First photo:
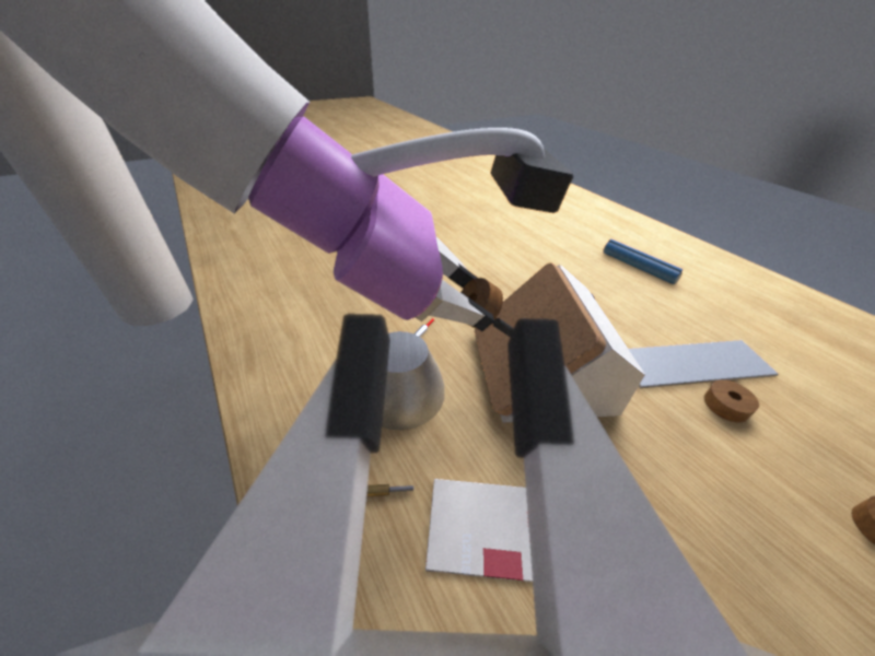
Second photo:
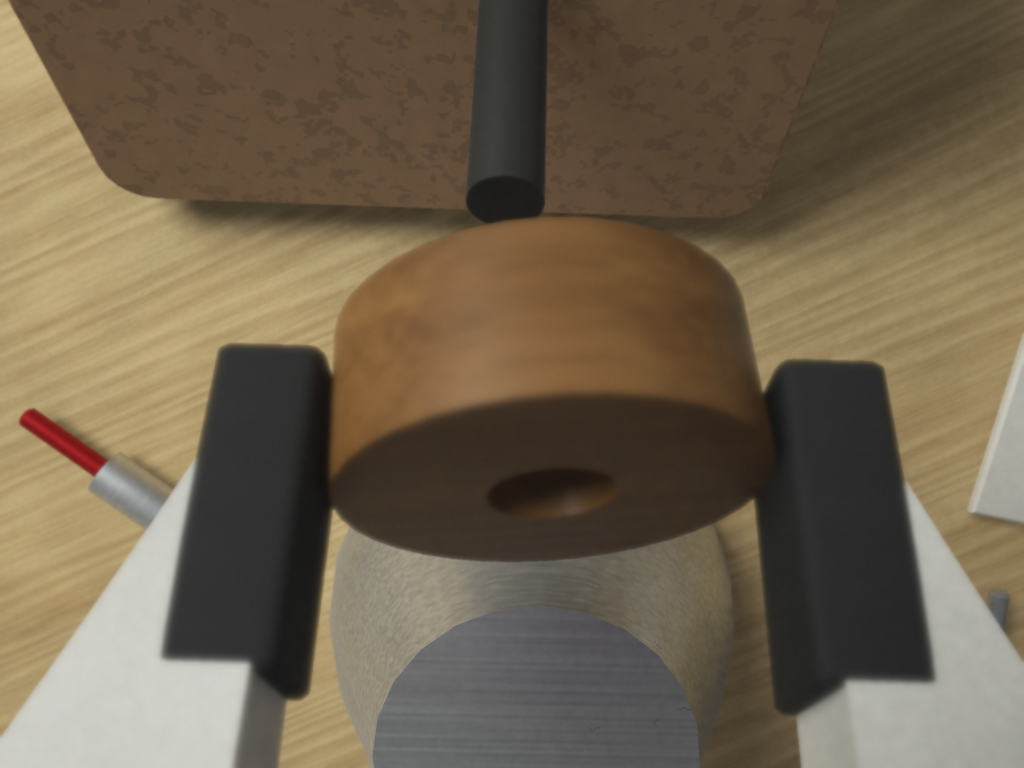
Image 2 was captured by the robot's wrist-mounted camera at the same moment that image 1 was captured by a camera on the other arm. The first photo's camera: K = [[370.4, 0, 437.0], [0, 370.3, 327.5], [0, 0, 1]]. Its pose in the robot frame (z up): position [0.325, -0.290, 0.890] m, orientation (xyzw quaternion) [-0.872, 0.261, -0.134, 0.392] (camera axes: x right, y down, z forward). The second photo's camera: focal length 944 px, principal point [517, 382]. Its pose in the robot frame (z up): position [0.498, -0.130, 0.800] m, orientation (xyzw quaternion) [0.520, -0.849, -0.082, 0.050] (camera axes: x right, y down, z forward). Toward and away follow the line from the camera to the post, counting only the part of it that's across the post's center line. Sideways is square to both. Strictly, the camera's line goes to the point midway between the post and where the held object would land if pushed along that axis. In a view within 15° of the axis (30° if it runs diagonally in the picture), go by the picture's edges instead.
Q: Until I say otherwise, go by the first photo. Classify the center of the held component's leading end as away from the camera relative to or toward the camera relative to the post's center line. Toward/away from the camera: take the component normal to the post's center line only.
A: Toward
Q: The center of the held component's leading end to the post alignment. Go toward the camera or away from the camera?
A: Away
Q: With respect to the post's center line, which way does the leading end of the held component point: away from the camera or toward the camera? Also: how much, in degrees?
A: 4.7 deg away
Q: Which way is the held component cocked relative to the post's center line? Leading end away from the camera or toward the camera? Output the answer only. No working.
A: Away
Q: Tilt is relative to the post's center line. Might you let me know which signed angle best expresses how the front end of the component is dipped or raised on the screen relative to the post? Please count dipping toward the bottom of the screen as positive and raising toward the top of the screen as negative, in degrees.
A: -2.3°
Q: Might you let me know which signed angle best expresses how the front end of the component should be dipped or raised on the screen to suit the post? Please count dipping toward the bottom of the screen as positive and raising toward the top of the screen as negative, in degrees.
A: +2.3°
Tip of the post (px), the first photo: [496, 322]
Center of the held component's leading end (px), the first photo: [485, 307]
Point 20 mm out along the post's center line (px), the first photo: [479, 310]
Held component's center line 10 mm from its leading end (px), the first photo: [476, 301]
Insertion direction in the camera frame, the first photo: [0.75, 0.45, 0.48]
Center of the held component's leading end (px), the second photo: [539, 341]
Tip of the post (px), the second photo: [505, 202]
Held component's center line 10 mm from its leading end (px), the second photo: [548, 441]
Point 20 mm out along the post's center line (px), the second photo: [498, 363]
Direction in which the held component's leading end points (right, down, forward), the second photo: [-0.06, -0.88, 0.47]
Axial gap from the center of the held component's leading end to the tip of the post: 21.4 mm
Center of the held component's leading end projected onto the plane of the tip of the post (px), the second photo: [542, 160]
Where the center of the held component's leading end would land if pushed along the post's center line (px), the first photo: [503, 320]
